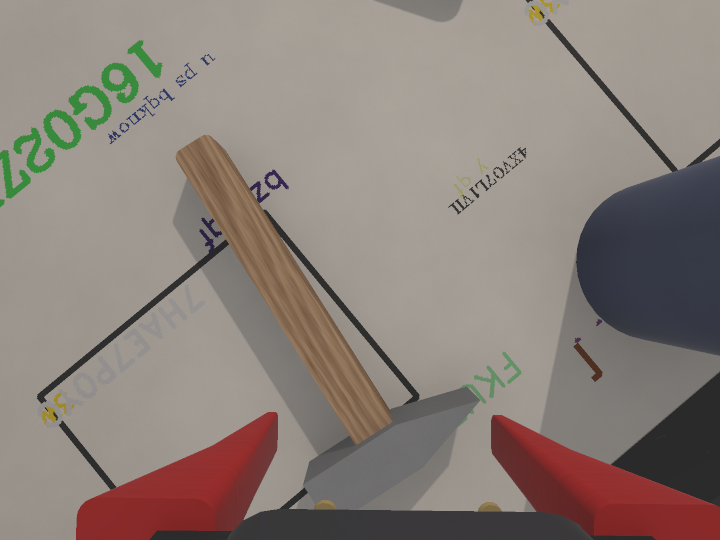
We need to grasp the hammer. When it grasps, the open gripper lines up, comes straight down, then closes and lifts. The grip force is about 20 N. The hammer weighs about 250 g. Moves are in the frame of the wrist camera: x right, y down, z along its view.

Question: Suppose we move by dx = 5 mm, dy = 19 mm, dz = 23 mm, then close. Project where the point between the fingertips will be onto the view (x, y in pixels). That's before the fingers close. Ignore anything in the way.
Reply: (391, 454)

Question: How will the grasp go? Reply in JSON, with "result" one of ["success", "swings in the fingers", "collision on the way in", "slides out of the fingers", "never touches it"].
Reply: {"result": "success"}

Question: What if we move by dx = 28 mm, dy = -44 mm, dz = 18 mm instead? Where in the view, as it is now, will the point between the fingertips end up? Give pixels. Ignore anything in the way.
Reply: (446, 314)
